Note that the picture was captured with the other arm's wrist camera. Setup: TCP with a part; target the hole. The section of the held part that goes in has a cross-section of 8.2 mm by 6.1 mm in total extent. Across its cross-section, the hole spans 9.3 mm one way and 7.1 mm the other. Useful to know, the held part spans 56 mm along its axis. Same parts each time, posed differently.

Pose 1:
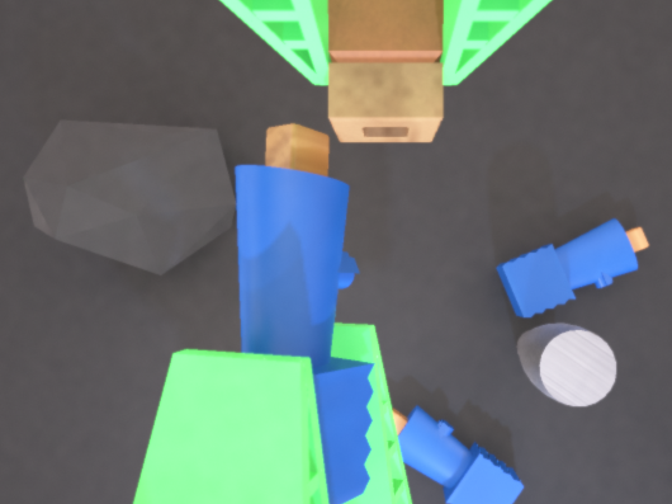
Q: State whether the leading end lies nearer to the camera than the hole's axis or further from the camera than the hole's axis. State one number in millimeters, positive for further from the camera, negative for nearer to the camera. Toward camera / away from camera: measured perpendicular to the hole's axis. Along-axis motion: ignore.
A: -3.0
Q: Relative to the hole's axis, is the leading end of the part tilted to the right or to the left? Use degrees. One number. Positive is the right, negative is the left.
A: +3
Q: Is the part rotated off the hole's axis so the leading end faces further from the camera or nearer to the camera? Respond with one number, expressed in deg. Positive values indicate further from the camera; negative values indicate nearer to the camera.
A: +3
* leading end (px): (298, 132)
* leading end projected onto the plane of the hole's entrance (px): (298, 127)
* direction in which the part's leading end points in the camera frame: [0.04, -1.00, 0.02]

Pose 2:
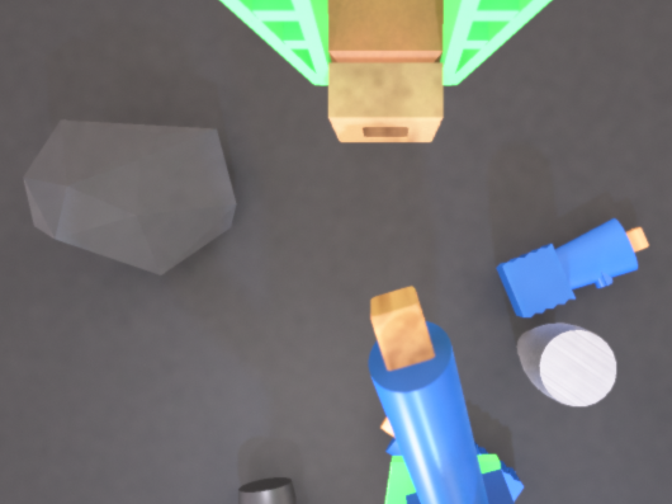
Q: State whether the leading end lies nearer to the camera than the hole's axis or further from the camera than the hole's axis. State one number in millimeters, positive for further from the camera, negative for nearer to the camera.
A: -20.2
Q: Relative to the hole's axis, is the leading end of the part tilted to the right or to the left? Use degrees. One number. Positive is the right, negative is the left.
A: -17
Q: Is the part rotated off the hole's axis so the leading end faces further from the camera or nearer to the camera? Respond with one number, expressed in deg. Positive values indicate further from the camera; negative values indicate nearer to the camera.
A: -12
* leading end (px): (393, 300)
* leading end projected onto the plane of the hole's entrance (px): (393, 101)
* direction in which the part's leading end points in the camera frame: [-0.29, -0.93, -0.23]

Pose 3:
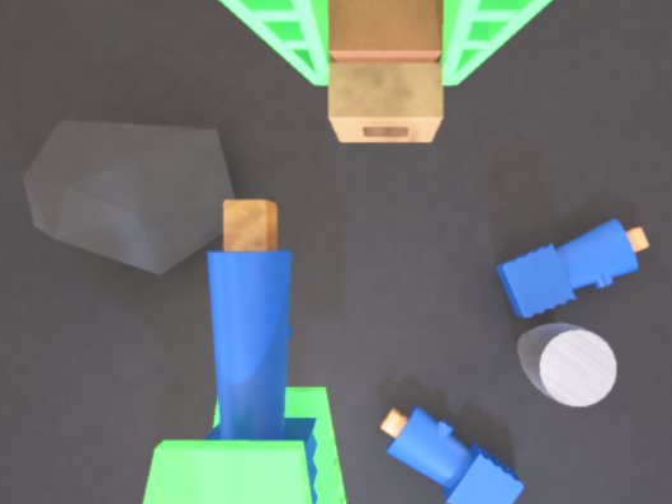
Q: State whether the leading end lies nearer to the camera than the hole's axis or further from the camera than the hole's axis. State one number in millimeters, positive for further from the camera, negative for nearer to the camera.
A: -6.0
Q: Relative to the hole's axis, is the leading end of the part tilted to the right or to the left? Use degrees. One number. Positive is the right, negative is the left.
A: 0
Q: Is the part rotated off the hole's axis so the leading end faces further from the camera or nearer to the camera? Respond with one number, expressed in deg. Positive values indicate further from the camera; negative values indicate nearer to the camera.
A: 0
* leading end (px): (251, 201)
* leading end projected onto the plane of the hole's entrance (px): (250, 121)
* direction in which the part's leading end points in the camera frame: [0.00, -1.00, -0.04]

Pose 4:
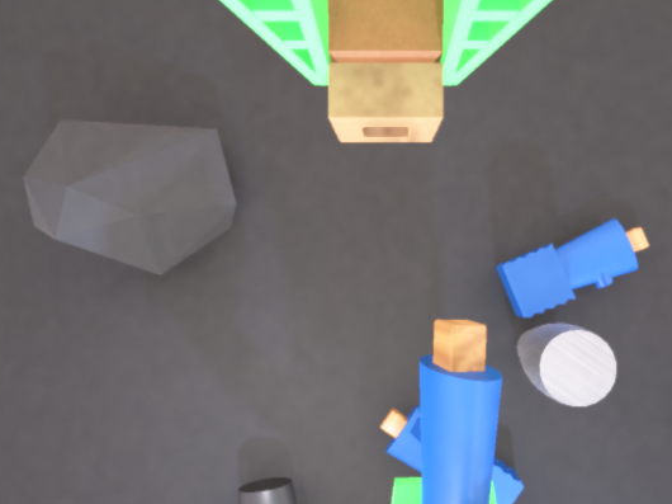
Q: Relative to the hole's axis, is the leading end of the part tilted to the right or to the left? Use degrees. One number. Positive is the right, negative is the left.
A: +2
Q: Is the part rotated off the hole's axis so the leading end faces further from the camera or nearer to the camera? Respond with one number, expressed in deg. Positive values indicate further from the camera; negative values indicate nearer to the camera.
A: +3
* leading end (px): (459, 322)
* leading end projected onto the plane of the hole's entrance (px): (460, 132)
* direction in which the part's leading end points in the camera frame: [0.04, -1.00, 0.00]

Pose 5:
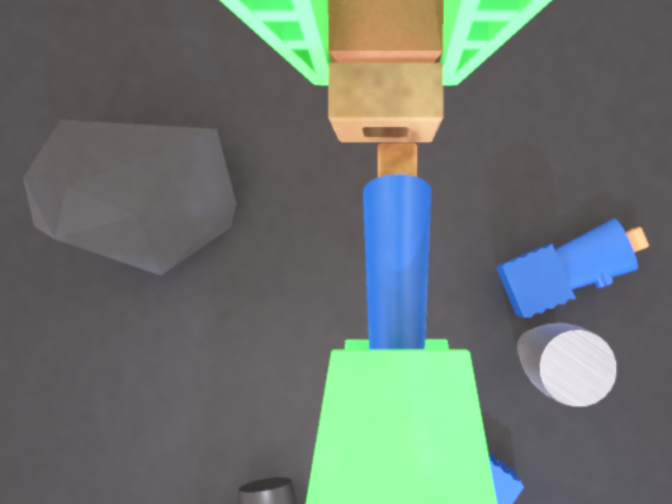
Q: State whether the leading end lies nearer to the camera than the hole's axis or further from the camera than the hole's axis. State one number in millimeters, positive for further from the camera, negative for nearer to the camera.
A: +1.4
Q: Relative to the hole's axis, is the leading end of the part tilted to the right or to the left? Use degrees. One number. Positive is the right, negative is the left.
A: 0
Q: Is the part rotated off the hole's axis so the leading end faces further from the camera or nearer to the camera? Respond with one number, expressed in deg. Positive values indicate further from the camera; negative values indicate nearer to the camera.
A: +10
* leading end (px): (397, 150)
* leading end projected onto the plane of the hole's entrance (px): (397, 134)
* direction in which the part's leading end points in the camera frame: [0.00, -0.99, 0.13]

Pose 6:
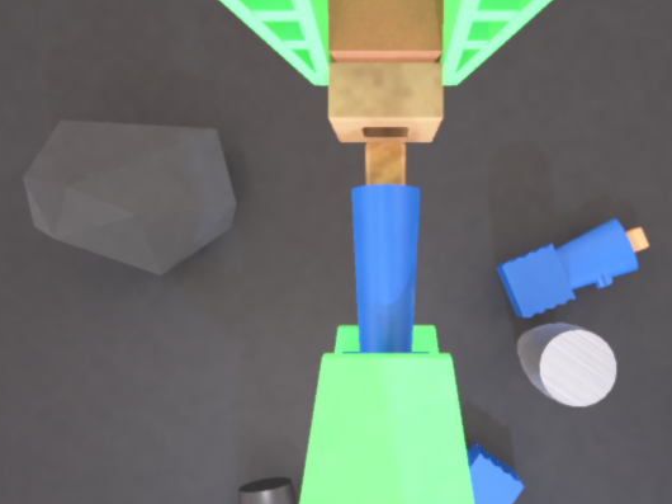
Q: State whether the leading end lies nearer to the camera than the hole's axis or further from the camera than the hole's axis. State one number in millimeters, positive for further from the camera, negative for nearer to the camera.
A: 0.0
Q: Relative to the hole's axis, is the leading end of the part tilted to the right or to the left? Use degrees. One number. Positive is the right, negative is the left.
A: 0
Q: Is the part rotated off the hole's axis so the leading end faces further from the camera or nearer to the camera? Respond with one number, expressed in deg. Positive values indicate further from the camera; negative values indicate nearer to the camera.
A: 0
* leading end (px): (385, 146)
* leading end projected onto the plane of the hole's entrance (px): (385, 132)
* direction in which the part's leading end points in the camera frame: [0.00, -1.00, -0.04]

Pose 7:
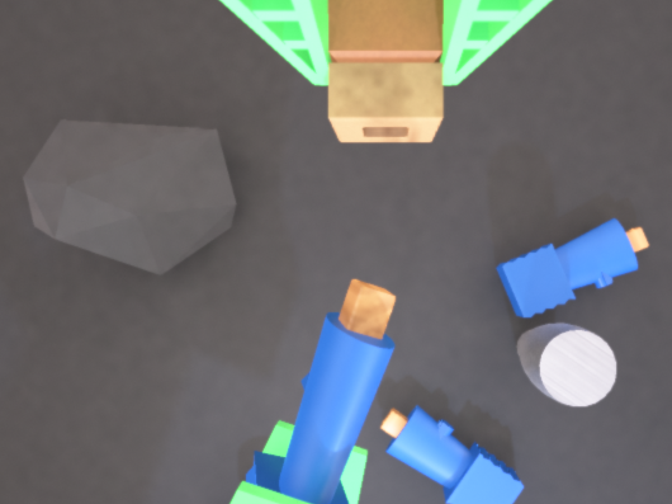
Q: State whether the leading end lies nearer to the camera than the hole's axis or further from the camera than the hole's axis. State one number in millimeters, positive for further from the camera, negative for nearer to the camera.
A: +0.2
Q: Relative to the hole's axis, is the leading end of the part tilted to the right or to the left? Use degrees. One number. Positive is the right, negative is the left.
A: +19
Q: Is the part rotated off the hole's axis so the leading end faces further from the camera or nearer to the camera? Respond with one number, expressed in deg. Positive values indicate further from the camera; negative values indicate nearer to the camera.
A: 0
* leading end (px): (373, 287)
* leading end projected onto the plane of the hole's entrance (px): (373, 132)
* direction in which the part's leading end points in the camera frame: [0.33, -0.95, -0.03]

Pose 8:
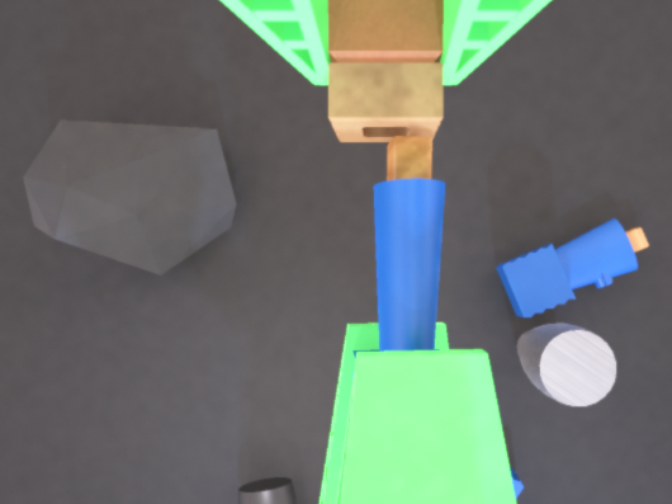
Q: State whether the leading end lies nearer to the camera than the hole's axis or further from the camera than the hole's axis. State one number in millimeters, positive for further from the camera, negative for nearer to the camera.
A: -0.8
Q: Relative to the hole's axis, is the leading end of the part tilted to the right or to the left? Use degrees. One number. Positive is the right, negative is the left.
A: +1
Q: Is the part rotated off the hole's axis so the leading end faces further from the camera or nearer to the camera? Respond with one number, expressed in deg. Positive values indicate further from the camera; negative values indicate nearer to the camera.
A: 0
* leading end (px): (409, 141)
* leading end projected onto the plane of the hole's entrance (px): (409, 131)
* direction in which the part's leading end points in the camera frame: [0.01, -1.00, -0.04]
